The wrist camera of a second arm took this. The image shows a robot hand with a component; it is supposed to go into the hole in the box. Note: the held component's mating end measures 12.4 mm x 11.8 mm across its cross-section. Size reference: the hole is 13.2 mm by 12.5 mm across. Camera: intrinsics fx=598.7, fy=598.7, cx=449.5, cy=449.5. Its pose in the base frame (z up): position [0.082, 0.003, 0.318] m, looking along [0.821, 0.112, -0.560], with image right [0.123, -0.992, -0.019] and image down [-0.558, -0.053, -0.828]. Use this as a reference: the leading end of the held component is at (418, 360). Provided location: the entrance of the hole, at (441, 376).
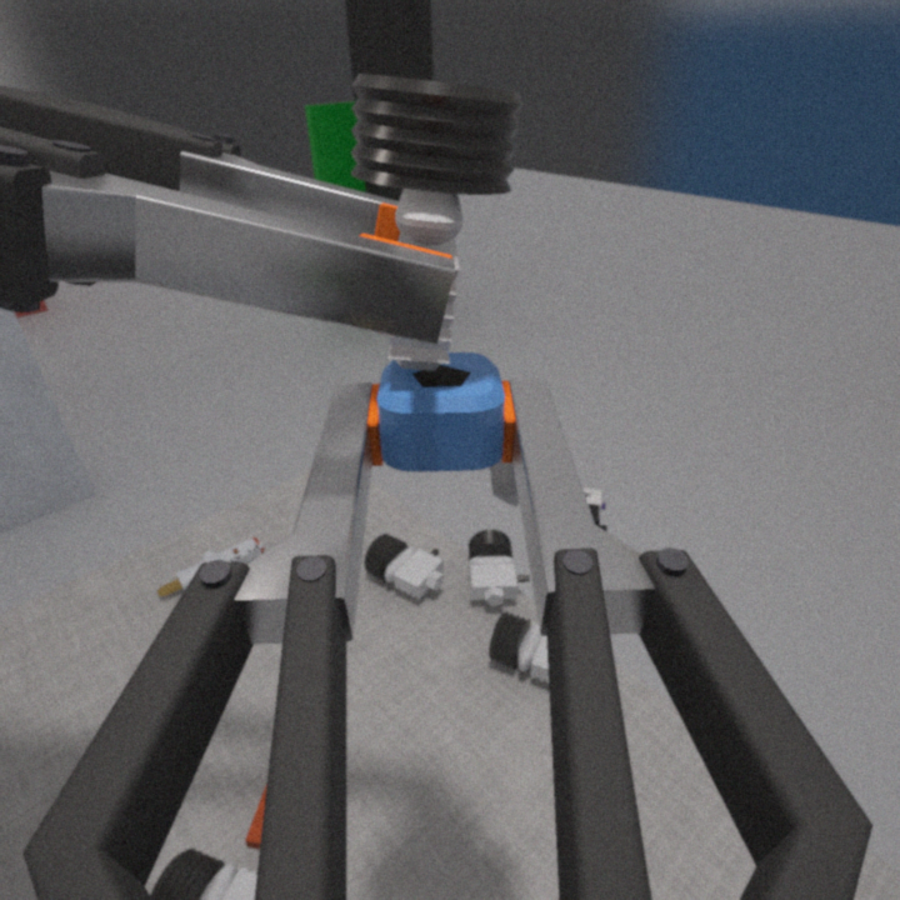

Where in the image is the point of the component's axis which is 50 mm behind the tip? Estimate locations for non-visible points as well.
(437, 107)
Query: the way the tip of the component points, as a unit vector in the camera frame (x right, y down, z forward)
[-0.10, 0.86, 0.51]
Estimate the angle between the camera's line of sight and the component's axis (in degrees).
67.6°
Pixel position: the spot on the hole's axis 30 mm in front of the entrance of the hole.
(438, 230)
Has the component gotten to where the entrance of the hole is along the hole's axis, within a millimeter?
yes
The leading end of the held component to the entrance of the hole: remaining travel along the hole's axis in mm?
0.8 mm
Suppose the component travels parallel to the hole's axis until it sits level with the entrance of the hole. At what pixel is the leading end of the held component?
(418, 363)
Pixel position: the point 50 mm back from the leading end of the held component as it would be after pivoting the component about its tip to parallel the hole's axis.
(407, 105)
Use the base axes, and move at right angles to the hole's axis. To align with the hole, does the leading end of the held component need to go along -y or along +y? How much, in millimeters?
-y, 6.2 mm
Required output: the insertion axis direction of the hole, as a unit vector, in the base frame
[-0.08, -0.01, -1.00]
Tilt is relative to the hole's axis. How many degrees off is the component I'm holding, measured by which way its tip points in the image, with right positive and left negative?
-6.4°
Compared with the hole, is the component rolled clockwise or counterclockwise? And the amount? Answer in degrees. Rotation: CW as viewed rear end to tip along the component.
0.0°
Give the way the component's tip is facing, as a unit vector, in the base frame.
[-0.07, 0.11, -0.99]
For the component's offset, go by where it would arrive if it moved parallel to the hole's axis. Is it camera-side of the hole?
No.
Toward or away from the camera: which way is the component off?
Away from the camera
